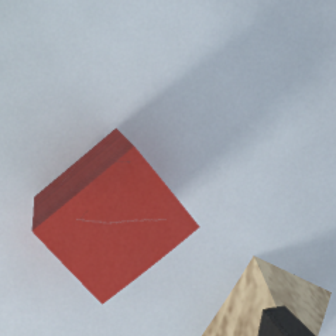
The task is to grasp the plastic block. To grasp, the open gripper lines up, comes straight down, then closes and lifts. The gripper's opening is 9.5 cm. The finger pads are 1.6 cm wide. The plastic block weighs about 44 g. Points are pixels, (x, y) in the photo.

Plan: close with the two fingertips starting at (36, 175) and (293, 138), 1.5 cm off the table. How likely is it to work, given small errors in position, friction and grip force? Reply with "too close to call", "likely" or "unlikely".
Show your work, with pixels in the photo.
Way in: clear.
The fingers overlap it by 2.2 cm from their tips.
They meet a corner or a slope.
That's too steep for friction to hold.
Answer: unlikely
